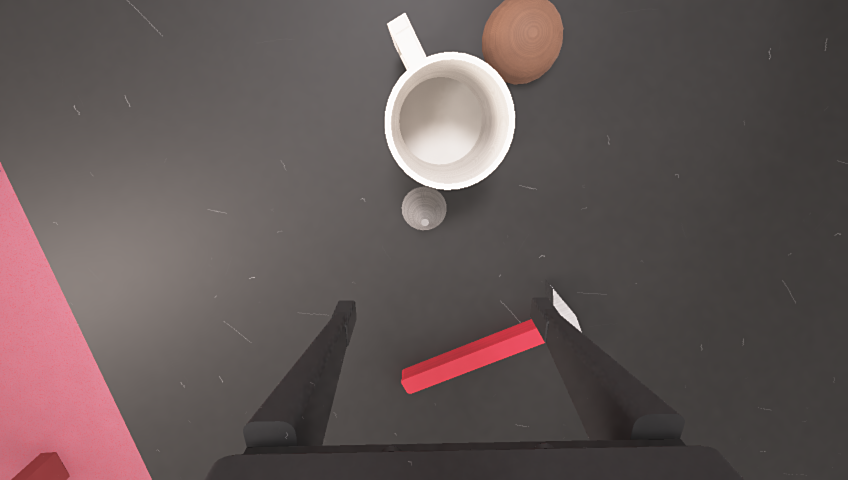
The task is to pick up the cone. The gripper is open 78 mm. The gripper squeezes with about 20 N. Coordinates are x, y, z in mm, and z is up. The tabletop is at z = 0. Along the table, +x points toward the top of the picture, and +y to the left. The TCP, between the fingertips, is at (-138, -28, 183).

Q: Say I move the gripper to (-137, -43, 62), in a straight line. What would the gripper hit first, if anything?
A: Nothing

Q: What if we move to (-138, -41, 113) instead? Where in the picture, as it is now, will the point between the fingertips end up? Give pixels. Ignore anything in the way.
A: (455, 251)

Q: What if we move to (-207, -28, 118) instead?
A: (435, 345)

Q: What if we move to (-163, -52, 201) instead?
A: (500, 380)

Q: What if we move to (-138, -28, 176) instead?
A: (442, 300)

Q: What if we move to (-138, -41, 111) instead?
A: (455, 249)

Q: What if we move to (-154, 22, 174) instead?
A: (338, 327)

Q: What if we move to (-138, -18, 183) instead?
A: (420, 308)

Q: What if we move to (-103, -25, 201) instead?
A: (438, 248)
